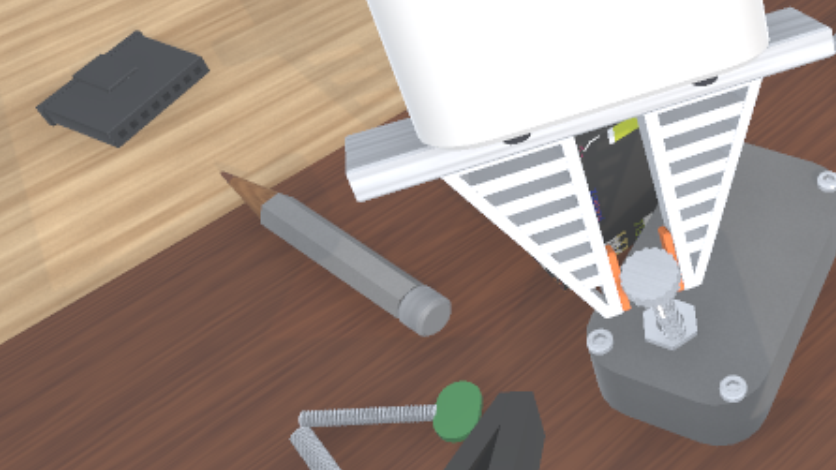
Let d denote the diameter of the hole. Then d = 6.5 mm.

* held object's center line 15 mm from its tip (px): [662, 303]
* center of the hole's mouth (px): [669, 321]
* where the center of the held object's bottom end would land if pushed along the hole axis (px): [675, 333]
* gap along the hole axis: 0.6 mm
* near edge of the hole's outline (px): [671, 333]
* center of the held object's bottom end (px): [675, 331]
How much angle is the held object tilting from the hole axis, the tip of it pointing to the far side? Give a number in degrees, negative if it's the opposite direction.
7.4
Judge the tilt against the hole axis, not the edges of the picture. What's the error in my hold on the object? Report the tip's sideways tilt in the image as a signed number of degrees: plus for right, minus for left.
7.2°
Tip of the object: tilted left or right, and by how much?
Right by 7.2°
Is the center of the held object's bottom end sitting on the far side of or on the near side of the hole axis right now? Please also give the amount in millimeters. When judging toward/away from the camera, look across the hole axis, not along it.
3.3 mm to the near side
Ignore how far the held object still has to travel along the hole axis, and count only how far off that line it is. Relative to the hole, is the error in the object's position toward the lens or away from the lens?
Toward the lens
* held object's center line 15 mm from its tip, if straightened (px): [670, 294]
